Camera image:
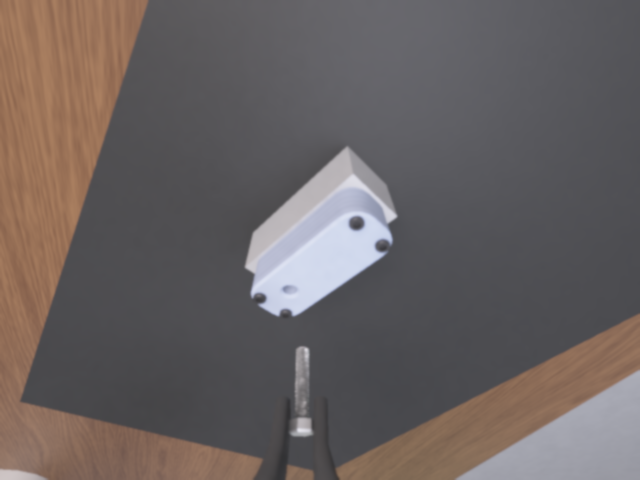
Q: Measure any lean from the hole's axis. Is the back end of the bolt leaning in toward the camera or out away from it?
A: away
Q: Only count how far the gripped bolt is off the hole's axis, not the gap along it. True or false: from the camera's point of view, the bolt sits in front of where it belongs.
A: False
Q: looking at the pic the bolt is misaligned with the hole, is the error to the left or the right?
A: to the right
